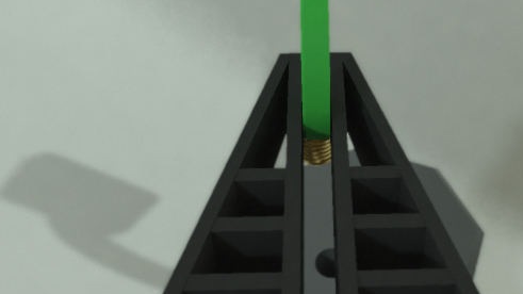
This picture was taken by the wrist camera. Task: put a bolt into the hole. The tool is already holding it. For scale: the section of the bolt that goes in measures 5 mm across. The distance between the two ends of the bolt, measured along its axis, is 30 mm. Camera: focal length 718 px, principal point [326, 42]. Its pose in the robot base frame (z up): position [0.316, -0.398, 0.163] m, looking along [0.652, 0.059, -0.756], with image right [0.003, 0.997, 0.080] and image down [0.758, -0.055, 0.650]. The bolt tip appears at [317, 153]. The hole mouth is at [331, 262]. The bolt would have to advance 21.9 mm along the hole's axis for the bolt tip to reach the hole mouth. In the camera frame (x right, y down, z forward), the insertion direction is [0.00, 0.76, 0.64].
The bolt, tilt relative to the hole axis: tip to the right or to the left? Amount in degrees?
0°
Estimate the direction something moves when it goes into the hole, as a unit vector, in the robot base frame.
[1.00, 0.00, 0.01]
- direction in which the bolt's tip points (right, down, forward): [0.00, 0.76, 0.64]
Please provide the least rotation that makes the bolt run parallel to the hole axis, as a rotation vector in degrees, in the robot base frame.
[0, 0, 0]
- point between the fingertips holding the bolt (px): [316, 81]
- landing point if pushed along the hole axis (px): [318, 246]
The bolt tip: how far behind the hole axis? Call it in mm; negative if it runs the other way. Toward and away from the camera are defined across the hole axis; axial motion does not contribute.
3.0
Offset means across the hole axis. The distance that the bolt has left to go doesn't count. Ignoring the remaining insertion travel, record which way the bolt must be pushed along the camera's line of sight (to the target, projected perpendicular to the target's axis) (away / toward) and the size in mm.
Toward, 3.0 mm
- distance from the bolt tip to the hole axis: 3.7 mm
